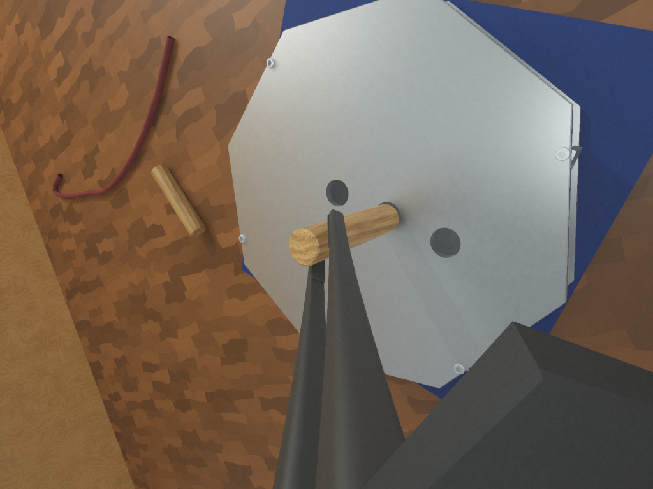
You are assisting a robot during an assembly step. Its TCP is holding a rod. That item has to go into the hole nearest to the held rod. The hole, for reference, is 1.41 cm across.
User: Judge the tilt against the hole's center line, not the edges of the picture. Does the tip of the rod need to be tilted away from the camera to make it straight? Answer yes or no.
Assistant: no
